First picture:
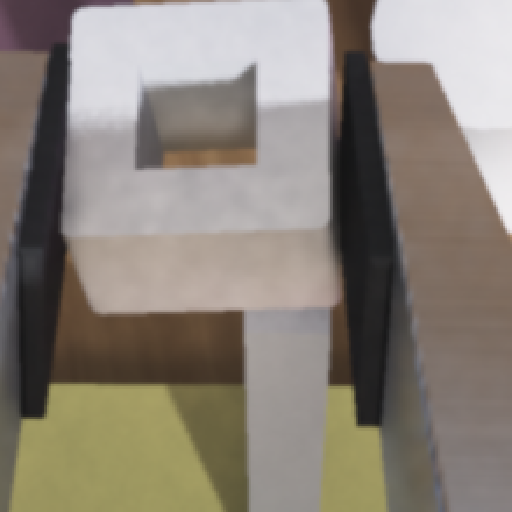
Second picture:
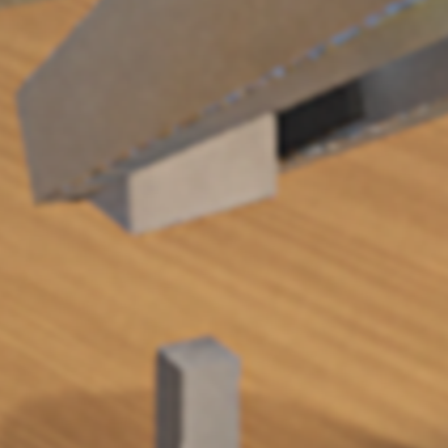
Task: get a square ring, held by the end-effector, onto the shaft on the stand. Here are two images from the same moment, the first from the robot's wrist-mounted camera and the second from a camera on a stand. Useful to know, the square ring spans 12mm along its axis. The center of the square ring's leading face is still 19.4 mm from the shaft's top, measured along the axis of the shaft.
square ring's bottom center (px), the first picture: (217, 199)
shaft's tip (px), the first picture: (287, 293)
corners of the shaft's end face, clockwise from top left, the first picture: (245, 255), (330, 255), (331, 333), (244, 333)
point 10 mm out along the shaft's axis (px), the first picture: (288, 235)
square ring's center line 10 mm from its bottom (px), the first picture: (200, 127)
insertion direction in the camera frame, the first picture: [0.02, 0.51, 0.86]
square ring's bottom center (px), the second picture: (168, 188)
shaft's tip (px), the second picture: (197, 352)
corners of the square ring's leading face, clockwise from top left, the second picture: (58, 182), (202, 143), (280, 195), (131, 238)
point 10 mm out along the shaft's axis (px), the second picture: (199, 261)
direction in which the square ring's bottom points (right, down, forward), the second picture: [0.04, 0.97, 0.23]
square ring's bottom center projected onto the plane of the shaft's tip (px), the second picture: (164, 369)
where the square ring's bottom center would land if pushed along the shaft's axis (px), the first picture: (223, 318)

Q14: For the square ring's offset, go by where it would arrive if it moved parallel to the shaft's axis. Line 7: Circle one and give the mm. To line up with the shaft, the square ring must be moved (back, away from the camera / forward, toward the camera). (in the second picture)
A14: Back, away from the camera, 4.1 mm

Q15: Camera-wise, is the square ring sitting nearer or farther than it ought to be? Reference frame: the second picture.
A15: nearer

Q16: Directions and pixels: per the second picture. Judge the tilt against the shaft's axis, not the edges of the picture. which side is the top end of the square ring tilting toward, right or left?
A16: left

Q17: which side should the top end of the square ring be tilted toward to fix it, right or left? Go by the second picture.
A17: right

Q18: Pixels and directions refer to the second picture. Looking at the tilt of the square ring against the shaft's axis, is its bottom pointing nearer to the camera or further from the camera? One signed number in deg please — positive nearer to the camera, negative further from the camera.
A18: -3

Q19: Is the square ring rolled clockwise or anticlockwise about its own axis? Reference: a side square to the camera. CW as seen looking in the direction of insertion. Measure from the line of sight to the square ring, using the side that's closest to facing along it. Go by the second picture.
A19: anticlockwise
